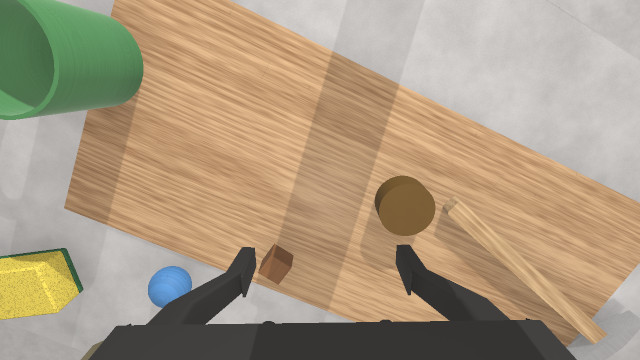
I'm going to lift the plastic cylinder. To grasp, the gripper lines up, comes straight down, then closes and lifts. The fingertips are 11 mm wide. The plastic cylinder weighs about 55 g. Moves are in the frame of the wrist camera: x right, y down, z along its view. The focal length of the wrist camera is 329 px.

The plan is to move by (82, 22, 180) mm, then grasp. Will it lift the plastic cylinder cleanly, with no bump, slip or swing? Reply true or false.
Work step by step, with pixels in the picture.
Open fingertips: (367, 237) and (434, 236)
Their height above the table: 8 mm
Way in: clear.
Between the pads: nothing. They close 6 mm to the side of it.
Answer: false

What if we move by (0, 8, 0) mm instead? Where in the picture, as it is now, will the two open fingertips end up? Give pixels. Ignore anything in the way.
(255, 273) and (395, 271)

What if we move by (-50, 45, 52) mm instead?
(196, 306) and (302, 305)

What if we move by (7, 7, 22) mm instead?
(275, 259) and (399, 257)

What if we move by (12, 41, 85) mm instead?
(293, 284) and (385, 283)
